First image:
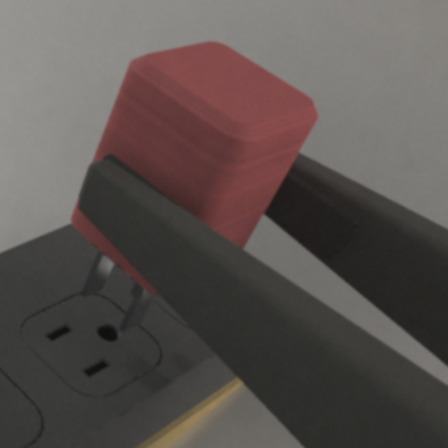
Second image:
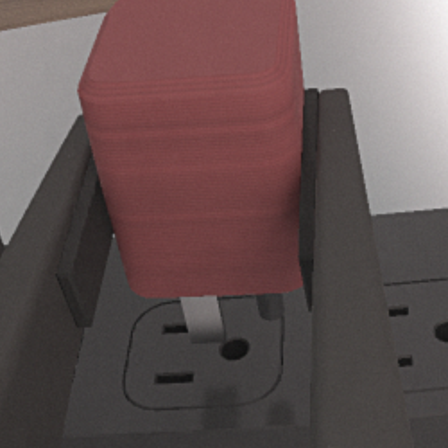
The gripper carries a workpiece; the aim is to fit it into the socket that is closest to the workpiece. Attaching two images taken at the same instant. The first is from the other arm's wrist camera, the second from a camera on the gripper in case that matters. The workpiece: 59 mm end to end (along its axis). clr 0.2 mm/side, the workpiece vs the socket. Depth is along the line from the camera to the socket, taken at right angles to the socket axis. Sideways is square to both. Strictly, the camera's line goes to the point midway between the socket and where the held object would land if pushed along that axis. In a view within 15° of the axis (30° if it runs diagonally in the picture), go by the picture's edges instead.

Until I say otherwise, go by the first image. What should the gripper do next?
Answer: Swing the workpiece's rear end 2 deg to the near side, pivoting on its tip. Move the workpiece 3 mm left and 8 mm to the near side. Then slide it straight in.
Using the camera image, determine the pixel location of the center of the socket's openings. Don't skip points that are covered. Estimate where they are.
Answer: (92, 341)
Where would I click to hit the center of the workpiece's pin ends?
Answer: (123, 303)
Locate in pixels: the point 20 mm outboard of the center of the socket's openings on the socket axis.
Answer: (118, 280)
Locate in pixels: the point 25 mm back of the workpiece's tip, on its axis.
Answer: (162, 220)
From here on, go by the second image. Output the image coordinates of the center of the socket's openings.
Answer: (203, 350)
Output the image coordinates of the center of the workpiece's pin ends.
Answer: (240, 314)
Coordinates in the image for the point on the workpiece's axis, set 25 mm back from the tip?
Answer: (220, 209)
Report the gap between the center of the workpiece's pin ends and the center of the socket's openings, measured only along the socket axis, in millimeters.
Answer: 8
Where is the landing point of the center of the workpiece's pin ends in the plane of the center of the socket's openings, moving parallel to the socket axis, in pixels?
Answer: (248, 344)
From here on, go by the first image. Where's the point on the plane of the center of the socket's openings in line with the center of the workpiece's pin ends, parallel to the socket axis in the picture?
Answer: (113, 326)
